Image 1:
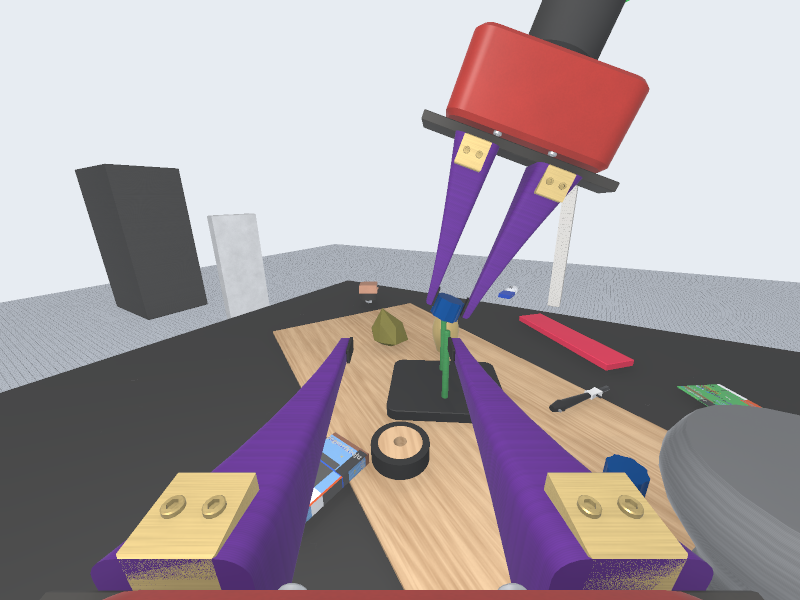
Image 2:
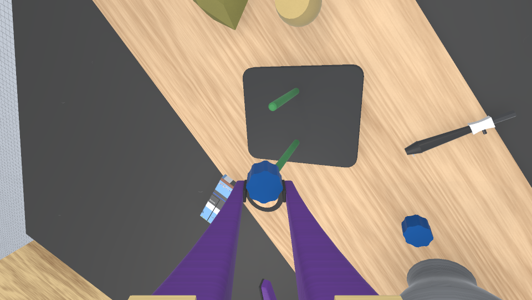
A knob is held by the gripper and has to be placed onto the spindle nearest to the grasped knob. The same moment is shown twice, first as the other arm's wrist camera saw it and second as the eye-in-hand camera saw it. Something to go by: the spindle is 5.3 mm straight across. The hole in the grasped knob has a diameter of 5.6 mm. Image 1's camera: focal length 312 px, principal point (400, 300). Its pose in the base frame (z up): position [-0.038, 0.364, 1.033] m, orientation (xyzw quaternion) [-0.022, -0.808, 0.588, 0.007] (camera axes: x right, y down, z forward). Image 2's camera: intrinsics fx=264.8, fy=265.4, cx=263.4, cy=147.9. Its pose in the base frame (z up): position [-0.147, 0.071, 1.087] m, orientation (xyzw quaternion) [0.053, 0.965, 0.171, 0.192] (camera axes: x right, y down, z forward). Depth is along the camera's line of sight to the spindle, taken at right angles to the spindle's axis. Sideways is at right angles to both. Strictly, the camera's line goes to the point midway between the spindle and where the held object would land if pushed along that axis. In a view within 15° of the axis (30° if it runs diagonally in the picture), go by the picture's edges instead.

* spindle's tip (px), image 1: (447, 330)
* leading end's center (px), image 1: (443, 316)
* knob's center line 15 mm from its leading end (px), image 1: (450, 299)
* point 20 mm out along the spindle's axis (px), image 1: (447, 306)
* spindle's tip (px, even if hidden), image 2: (274, 171)
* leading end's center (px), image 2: (264, 175)
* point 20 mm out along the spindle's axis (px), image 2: (264, 185)
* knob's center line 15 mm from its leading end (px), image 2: (264, 187)
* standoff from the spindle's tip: 10.9 mm
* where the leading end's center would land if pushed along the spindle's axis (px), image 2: (270, 168)
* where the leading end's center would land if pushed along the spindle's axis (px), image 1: (442, 329)
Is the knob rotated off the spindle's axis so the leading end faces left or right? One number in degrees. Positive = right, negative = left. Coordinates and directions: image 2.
-16.5
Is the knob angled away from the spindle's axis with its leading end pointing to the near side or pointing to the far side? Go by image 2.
far side
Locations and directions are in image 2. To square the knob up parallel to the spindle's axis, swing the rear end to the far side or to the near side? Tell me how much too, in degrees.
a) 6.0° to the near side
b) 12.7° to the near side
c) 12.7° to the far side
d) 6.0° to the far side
c
